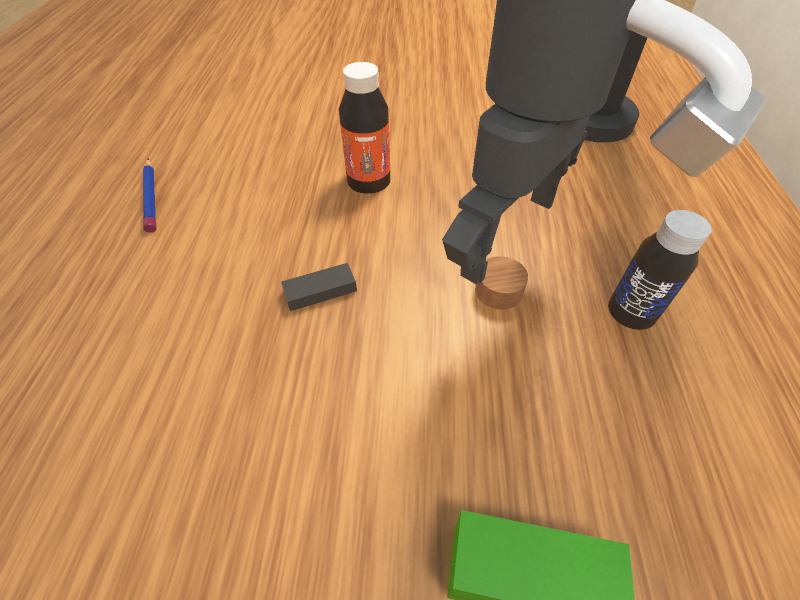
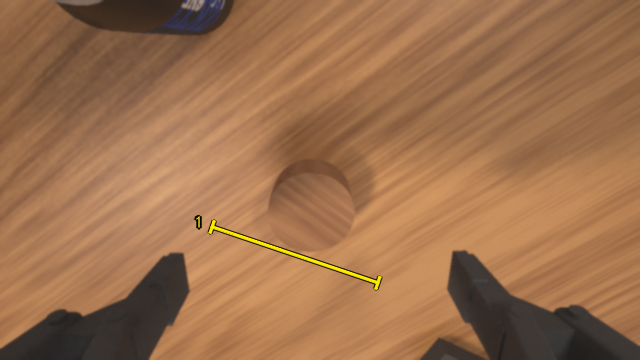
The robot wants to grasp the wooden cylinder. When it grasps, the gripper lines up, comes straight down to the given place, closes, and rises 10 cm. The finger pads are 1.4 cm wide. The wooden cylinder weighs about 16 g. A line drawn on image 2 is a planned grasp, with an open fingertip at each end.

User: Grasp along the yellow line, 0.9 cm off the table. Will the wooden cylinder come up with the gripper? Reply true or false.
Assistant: false
